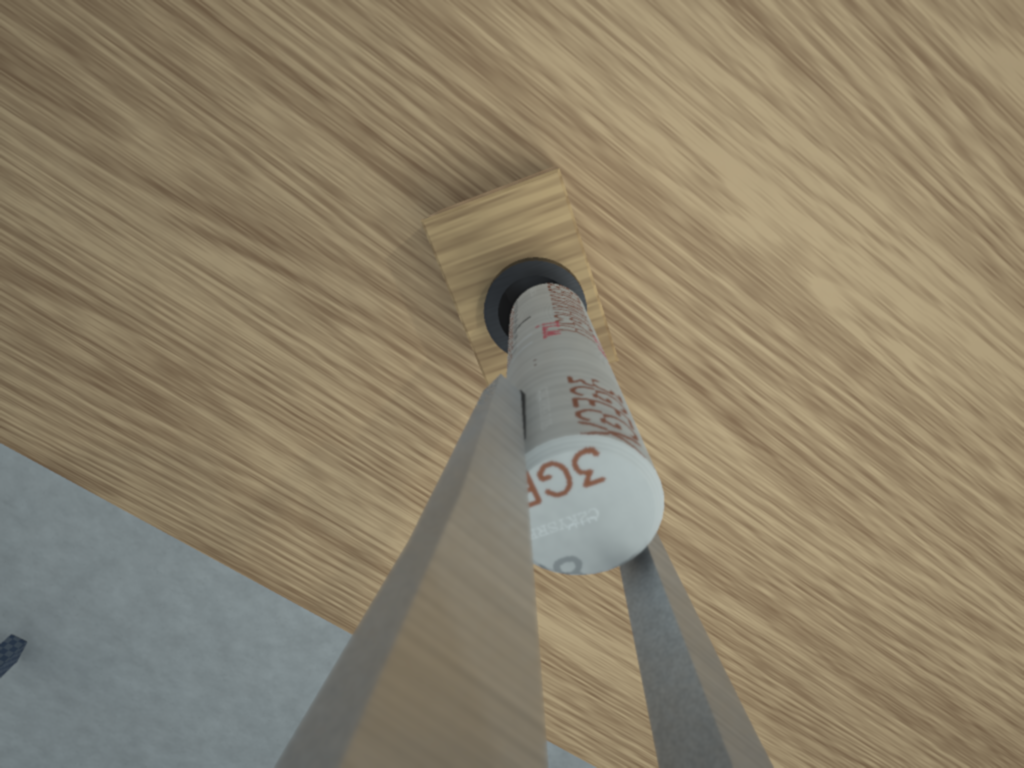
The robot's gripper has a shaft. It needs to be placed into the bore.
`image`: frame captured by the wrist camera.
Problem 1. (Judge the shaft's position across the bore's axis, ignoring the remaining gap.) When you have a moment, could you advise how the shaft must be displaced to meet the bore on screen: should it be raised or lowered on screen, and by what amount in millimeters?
Lowered, 1.7 mm

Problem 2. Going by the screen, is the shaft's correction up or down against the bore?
The correction is down on the screen.

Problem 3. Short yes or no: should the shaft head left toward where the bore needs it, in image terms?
Yes
